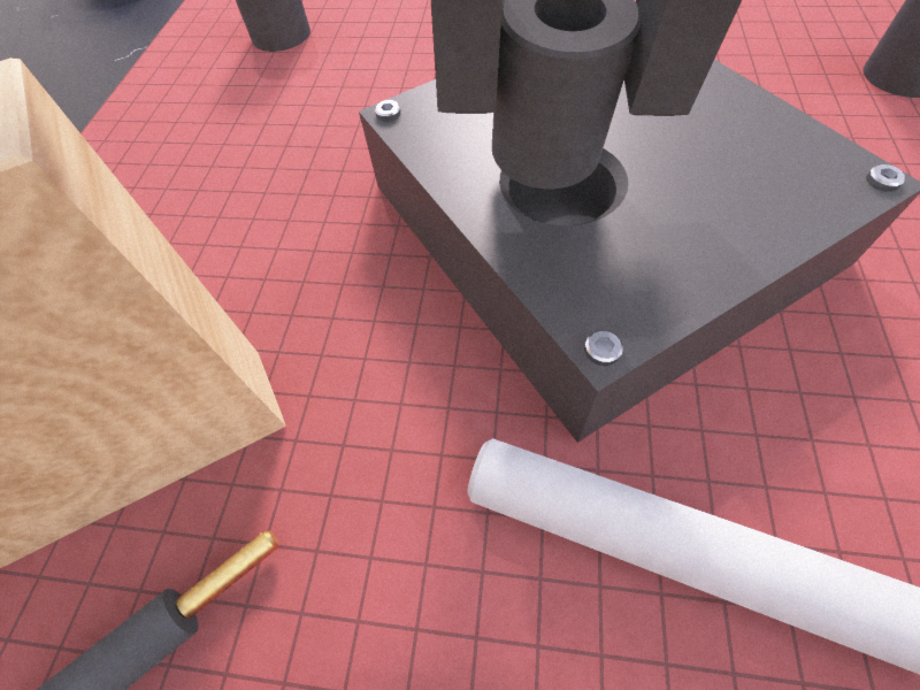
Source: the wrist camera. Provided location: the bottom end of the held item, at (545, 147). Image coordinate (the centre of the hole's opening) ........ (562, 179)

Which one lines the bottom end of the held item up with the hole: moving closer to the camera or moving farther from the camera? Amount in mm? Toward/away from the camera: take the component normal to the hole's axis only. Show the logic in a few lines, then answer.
Leading end at (545, 147), hole at (562, 179)
Gap along the axis ≈ 5.8 mm
Pushed straight in, it lands at (543, 171)
Its miss has a component of 6.7 px farther from the camera
Scale that way ≈ 3.24 px/mm
Offset = 6.7 / 3.24 = 2.1 mm
Answer: closer, 2.1 mm

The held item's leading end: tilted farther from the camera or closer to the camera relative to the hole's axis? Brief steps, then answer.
Leading end at (545, 147)
20 mm back along its center line: (562, 53)
If it were straight, that would be at (555, 47)
The difference has a component of 4.9 px closer to the camera
At about 3.34 px/mm, that's 4.9 / 3.34 = 1.5 mm
Its top leans asin(1.5 / 20) = 4° that way, so its leading end points farther from the camera
Answer: farther

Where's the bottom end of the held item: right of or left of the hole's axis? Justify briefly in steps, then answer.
Leading end at (545, 147), hole at (562, 179)
Gap along the axis ≈ 5.8 mm
Pushed straight in, it lands at (543, 171)
Its miss has a component of 20.4 px left
Scale that way ≈ 4.78 px/mm
Offset = 20.4 / 4.78 = 4.3 mm
Answer: left

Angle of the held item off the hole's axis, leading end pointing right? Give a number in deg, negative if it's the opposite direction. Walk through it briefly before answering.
Leading end at (545, 147)
20 mm back along its center line: (562, 53)
If it were straight, that would be at (555, 47)
The difference has a component of 7.5 px right
At about 6.01 px/mm, that's 7.5 / 6.01 = 1.2 mm
Its top leans asin(1.2 / 20) = 3° that way, so its leading end points left
Answer: -3

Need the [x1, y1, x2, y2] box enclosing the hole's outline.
[508, 143, 618, 218]

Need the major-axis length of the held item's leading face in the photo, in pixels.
109 px

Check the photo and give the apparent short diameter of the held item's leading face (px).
78 px

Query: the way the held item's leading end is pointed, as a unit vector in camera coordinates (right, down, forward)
[0.01, 0.44, 0.90]

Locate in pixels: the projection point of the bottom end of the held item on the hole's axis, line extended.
(566, 156)

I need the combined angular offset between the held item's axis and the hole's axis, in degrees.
6 deg
